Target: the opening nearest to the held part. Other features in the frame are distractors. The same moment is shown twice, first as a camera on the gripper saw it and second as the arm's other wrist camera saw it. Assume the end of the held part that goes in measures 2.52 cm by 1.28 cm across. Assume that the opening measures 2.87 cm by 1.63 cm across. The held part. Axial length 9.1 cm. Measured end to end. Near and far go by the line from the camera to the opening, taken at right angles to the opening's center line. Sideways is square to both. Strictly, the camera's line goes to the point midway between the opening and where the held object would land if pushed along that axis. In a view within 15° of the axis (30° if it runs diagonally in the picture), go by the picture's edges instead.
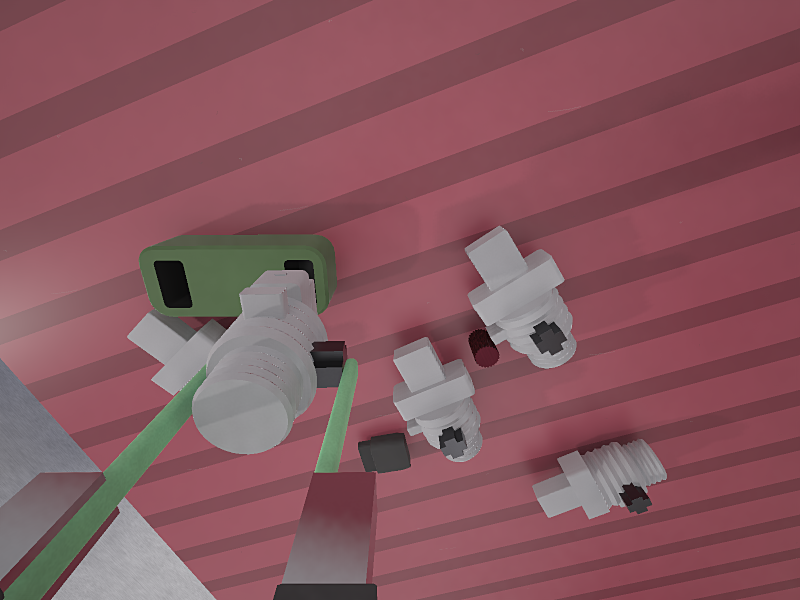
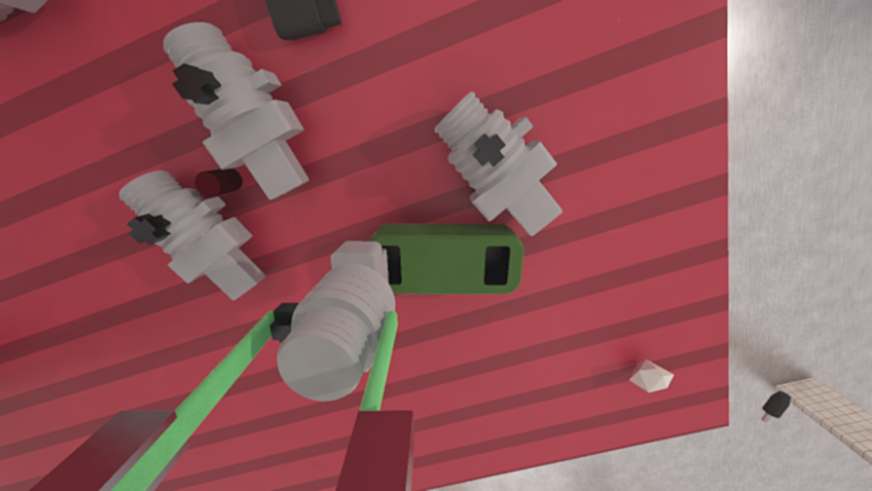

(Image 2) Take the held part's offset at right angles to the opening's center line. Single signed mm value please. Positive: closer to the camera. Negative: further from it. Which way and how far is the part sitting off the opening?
2.0
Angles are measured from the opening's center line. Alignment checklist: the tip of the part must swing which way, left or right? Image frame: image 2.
left
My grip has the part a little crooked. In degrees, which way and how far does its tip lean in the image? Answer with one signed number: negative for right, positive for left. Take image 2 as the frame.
-2°
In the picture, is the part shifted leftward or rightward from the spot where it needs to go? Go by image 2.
It's shifted leftward.
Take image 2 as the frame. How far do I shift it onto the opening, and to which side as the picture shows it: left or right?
6.2 mm to the right
